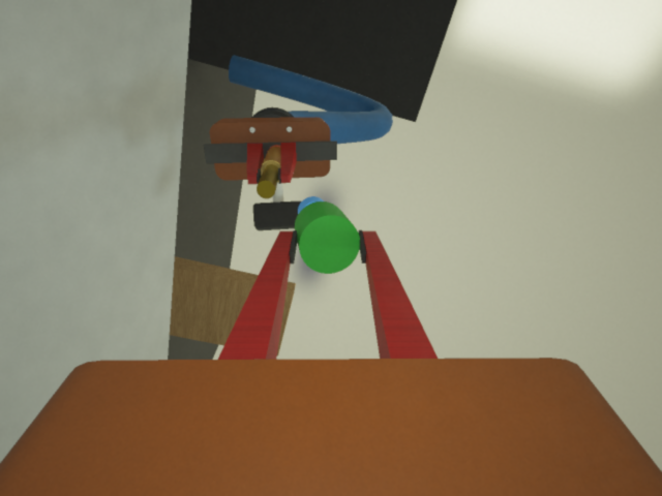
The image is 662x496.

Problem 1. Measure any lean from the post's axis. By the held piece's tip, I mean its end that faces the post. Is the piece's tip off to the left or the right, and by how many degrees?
The left, 4°
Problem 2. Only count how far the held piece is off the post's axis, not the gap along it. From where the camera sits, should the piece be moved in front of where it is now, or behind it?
in front
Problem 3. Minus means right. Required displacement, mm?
32 mm
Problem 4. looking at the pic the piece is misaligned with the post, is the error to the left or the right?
to the right
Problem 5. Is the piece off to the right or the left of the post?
It's off to the right.
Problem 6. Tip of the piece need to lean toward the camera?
Yes
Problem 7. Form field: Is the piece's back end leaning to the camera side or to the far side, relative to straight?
The back end leans 8° to the camera side.
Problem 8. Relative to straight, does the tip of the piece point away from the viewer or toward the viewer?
away
